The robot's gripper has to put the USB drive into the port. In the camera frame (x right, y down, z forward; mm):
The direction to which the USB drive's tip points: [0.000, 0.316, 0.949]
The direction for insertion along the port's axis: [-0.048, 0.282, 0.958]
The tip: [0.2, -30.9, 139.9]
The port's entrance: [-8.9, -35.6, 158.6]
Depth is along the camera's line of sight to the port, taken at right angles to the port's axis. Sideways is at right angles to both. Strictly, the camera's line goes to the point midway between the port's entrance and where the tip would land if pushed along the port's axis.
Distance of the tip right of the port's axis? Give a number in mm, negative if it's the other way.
8.6

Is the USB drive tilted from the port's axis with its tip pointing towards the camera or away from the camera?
towards

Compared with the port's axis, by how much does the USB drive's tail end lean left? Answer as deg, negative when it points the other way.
3

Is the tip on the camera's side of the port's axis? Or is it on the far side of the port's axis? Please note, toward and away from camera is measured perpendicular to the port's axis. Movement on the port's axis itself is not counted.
camera's side
